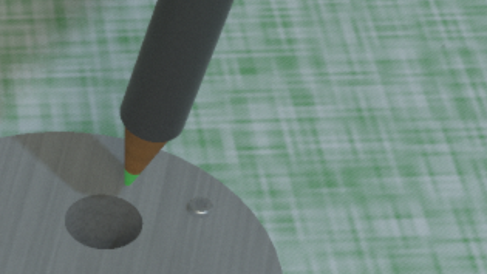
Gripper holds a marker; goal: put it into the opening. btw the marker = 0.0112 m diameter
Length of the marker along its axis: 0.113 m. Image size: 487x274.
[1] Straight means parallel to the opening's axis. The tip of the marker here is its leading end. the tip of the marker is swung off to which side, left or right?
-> left
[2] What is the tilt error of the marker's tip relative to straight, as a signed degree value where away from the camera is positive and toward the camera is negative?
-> +8°
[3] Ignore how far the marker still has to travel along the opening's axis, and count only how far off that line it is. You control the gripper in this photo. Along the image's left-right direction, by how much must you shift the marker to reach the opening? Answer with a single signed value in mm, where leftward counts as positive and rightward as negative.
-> +3.6 mm
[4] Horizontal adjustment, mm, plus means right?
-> -3.6 mm
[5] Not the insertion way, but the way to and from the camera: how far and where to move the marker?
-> 5.7 mm closer to the camera
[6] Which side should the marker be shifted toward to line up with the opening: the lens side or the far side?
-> the lens side
